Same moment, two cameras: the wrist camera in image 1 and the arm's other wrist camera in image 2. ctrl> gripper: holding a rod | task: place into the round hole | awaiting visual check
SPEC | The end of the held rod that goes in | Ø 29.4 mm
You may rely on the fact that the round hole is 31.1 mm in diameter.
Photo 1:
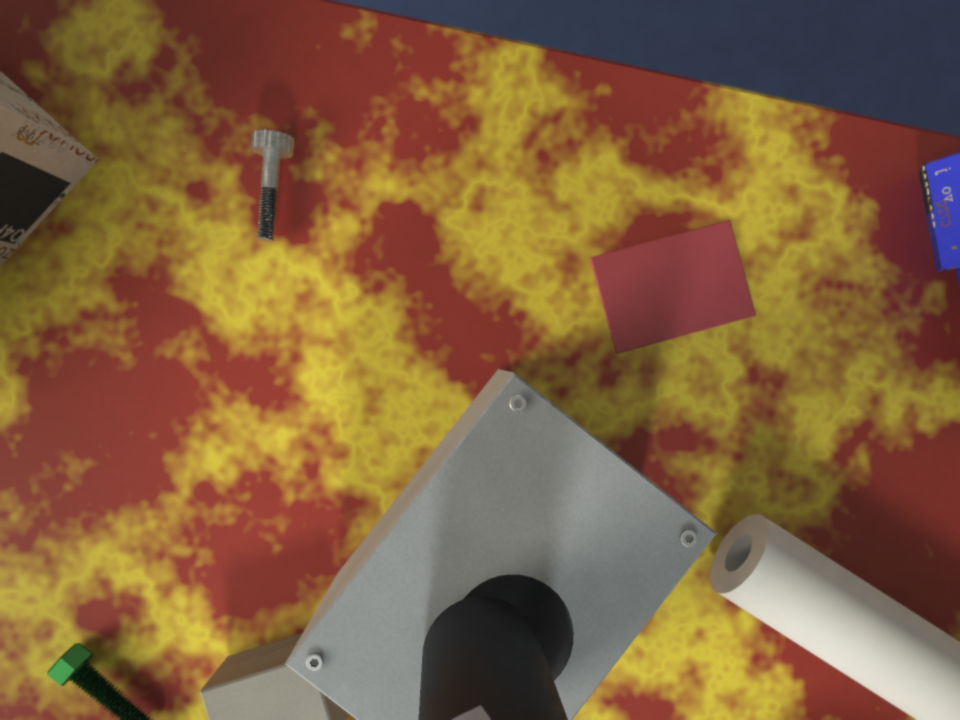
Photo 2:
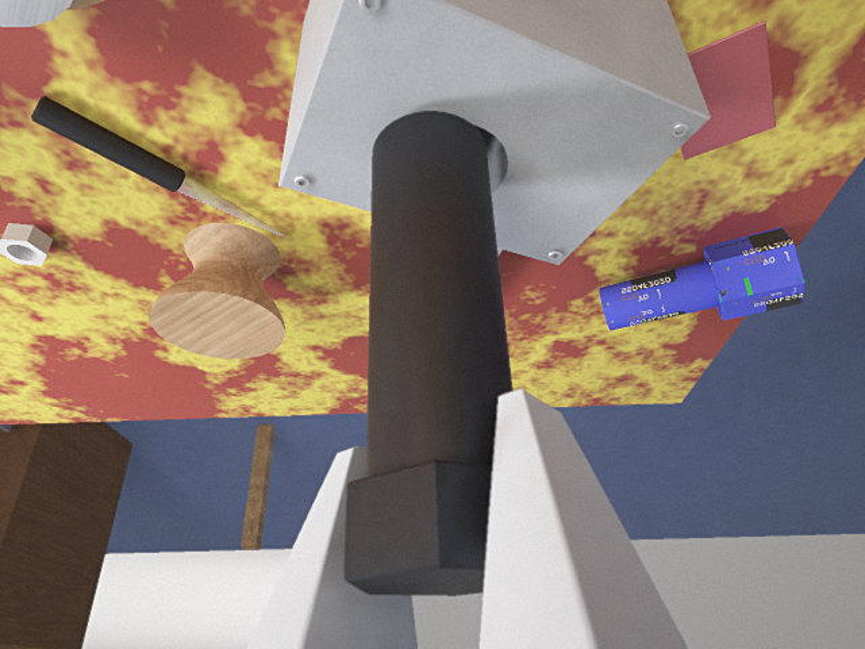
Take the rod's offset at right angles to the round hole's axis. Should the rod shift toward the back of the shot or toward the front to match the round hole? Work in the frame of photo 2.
Toward the back
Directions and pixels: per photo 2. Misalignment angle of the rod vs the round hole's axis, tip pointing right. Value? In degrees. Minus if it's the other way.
-1
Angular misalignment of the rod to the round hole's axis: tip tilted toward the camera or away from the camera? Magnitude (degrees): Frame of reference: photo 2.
Toward, 2°
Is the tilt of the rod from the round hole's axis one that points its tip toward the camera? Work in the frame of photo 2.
Yes
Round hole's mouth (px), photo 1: [512, 636]
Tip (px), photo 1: [481, 655]
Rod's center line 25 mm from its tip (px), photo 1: [488, 703]
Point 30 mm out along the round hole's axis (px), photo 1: [522, 691]
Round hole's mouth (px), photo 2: [450, 168]
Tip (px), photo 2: [429, 156]
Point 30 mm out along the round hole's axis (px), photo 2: [454, 257]
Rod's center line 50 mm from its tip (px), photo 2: [437, 325]
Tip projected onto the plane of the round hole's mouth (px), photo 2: [429, 149]
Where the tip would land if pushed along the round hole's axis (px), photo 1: [481, 651]
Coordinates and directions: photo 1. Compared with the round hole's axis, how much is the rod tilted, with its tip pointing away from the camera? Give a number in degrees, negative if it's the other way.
0
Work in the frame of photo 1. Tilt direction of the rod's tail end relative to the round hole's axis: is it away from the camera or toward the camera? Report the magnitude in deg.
0°
